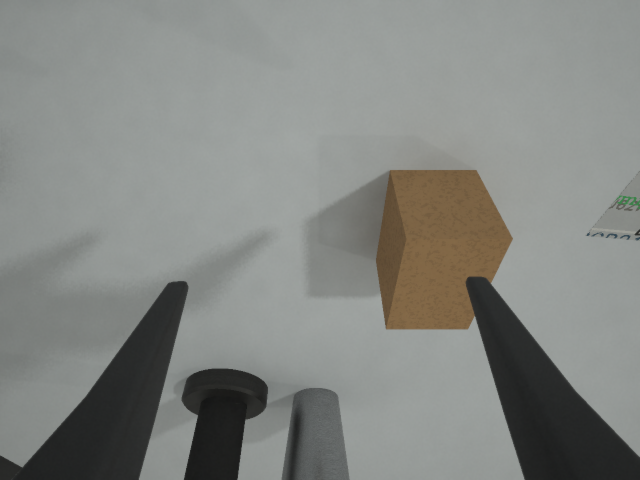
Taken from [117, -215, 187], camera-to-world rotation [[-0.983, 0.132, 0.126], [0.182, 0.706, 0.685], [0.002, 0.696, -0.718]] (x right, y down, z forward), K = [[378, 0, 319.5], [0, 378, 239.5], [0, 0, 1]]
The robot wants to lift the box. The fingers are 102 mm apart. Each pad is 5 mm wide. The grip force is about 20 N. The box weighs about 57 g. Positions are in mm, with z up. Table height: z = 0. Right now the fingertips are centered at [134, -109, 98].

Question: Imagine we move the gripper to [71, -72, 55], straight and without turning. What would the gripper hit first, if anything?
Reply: Nothing

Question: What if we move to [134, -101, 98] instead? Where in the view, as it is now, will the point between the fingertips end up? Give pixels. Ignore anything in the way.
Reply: [329, 296]

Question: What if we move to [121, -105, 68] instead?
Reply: [355, 230]
